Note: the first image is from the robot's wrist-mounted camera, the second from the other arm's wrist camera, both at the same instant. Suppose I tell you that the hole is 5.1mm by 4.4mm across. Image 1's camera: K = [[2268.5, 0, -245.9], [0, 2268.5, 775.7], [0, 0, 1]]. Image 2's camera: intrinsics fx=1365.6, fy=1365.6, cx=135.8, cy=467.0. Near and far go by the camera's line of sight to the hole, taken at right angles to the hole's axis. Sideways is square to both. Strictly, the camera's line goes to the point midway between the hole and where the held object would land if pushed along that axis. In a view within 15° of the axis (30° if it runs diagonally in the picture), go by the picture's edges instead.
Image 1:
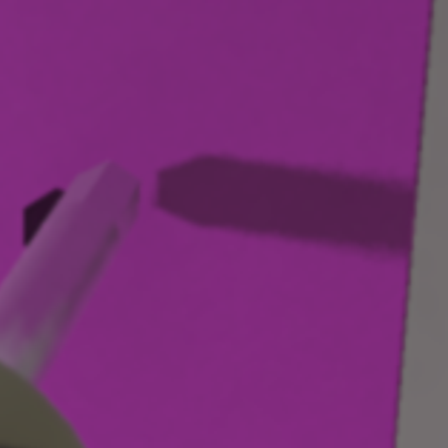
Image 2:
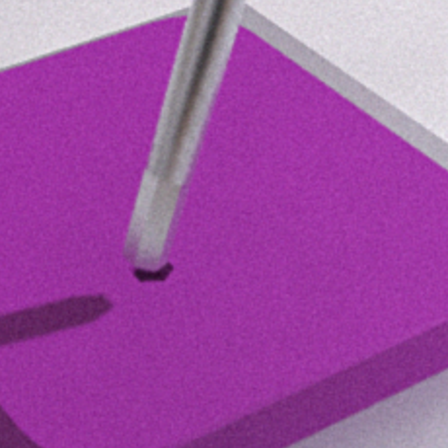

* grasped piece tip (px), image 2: [143, 261]
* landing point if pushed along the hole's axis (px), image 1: [99, 180]
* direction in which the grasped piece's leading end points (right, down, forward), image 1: [0.30, -0.48, 0.82]
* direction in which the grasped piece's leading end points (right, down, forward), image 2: [-0.25, 0.79, 0.56]

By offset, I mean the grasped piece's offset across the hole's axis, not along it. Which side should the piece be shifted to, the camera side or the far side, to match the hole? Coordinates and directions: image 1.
The far side, 1 mm.
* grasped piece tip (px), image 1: [108, 195]
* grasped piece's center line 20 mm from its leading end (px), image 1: [49, 289]
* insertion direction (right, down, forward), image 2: [0.01, 0.69, 0.72]
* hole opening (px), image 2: [151, 268]
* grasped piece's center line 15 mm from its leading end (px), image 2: [182, 126]
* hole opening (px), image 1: [56, 224]
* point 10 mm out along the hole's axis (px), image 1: [77, 265]

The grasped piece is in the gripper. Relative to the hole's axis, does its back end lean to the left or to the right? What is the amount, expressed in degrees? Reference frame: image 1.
16° left

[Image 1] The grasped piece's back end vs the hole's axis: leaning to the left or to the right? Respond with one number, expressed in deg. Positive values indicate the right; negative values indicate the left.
-16
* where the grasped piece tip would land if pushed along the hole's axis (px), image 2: [143, 291]
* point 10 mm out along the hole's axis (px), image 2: [151, 190]

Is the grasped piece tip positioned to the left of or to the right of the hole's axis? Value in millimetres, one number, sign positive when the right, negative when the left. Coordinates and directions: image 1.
+4

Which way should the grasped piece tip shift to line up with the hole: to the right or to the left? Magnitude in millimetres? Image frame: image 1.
4 mm left

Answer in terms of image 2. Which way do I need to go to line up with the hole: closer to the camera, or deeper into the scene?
Deeper into the scene.

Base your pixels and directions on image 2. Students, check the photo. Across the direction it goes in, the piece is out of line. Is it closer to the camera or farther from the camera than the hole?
Closer

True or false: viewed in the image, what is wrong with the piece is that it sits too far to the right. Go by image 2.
False
